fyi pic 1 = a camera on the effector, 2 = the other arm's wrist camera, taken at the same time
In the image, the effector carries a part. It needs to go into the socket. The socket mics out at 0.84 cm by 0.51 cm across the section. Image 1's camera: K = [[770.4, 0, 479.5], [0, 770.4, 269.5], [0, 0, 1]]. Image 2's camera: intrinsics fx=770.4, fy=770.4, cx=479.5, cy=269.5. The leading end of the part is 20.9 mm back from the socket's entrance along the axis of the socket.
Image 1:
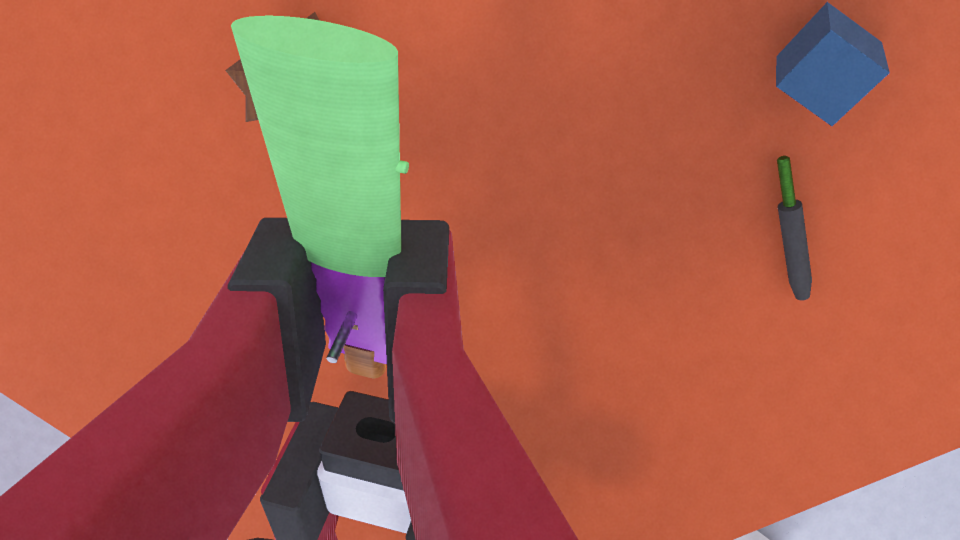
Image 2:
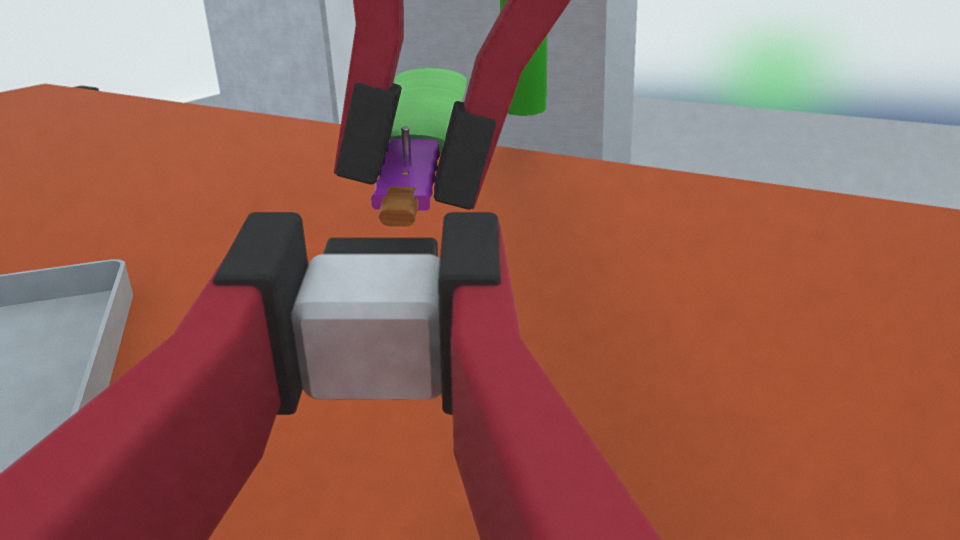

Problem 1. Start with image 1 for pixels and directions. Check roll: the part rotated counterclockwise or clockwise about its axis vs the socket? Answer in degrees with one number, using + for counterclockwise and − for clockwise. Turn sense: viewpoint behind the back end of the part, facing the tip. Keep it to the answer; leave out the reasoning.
0
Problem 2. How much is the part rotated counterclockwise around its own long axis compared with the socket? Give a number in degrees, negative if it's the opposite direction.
0
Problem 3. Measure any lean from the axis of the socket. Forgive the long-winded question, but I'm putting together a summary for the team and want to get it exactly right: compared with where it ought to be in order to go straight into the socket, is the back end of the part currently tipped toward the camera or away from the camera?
Toward
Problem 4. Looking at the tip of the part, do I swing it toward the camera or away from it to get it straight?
Toward
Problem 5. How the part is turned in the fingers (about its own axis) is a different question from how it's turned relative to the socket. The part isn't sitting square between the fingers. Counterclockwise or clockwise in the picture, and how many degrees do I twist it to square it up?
Counterclockwise, 15°
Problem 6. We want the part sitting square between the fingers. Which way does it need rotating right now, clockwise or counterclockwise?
It needs rotating counterclockwise, by 15°.
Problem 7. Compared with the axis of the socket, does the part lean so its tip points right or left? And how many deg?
0 degrees
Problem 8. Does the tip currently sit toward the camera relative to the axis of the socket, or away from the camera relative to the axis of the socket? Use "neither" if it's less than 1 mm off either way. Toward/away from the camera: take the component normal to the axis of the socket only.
neither
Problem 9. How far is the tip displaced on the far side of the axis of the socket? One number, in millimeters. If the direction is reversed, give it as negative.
-0.3
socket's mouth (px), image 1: [376, 429]
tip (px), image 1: [366, 366]
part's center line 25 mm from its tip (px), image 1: [352, 281]
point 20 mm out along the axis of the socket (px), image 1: [366, 368]
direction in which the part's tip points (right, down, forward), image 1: [-0.03, 0.63, 0.78]
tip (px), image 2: [396, 218]
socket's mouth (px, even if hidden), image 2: [385, 275]
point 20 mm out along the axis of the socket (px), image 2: [395, 221]
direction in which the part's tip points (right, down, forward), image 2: [-0.05, 0.60, -0.80]
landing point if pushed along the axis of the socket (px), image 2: [385, 273]
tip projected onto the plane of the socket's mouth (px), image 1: [376, 430]
